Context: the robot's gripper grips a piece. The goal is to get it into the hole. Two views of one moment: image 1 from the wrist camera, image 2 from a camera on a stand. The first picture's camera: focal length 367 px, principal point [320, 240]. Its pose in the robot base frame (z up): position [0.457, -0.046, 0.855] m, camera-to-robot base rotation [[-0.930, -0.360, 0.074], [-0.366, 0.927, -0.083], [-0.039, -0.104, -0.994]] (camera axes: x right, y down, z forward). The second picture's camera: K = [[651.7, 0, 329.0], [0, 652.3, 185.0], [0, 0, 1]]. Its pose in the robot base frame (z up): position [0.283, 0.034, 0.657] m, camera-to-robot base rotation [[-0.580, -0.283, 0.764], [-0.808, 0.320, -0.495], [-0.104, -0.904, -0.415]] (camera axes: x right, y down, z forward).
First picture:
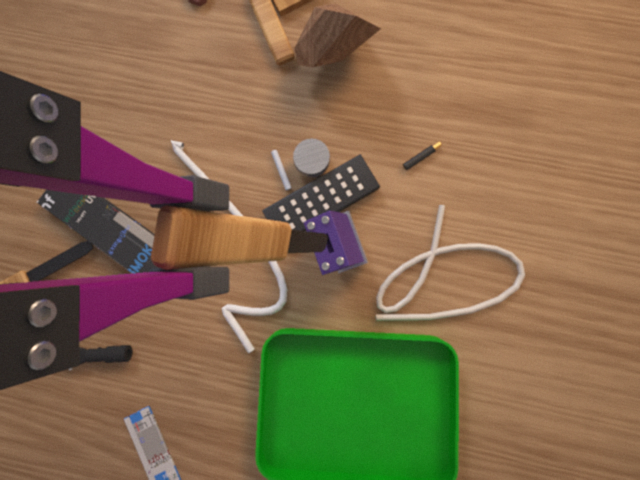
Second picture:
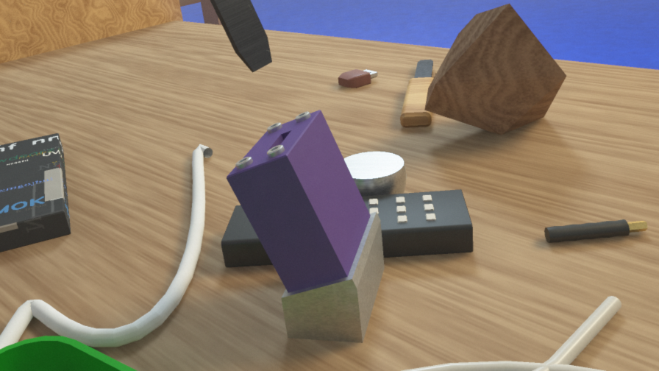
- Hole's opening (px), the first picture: [328, 243]
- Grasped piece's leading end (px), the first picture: [325, 242]
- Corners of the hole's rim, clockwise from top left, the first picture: [322, 235], [327, 232], [334, 251], [329, 253]
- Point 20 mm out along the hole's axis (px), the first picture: [319, 243]
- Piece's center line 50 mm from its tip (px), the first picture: [295, 241]
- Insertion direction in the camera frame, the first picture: [0.35, -0.01, 0.94]
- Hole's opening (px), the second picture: [280, 139]
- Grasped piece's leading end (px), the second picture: [262, 67]
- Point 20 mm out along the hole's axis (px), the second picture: [254, 87]
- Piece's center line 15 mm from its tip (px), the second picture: [242, 24]
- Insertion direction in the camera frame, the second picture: [0.42, 0.86, 0.31]
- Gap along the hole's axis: 2.54 cm
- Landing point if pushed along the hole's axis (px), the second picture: [295, 135]
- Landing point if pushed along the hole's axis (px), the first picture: [337, 242]
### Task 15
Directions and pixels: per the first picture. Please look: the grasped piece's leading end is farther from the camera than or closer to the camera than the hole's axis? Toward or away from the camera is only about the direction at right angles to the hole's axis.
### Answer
Closer
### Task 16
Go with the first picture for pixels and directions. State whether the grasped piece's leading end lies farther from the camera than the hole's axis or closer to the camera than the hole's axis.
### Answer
Closer
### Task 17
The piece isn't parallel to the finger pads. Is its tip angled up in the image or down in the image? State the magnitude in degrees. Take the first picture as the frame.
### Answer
0 degrees
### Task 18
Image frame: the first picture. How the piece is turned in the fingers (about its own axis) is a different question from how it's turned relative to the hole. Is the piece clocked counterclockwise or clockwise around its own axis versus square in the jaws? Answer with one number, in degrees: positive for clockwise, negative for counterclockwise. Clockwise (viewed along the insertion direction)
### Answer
+11
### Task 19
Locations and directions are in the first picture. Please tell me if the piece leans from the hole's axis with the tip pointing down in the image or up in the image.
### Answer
Down
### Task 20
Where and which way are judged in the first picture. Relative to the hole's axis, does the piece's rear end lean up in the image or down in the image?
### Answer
Up
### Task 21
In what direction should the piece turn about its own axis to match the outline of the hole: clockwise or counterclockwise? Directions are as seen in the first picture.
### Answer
Counterclockwise
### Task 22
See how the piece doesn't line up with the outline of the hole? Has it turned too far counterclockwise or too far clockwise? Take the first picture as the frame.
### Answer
clockwise
